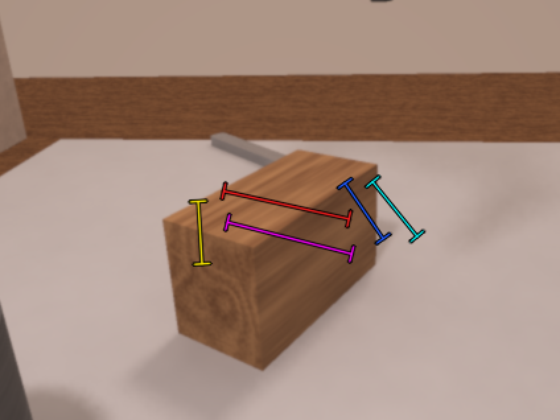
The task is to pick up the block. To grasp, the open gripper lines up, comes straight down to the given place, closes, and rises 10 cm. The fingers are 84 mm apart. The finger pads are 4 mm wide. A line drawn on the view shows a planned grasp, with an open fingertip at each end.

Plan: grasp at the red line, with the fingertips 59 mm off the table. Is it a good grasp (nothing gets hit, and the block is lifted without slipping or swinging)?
Yes
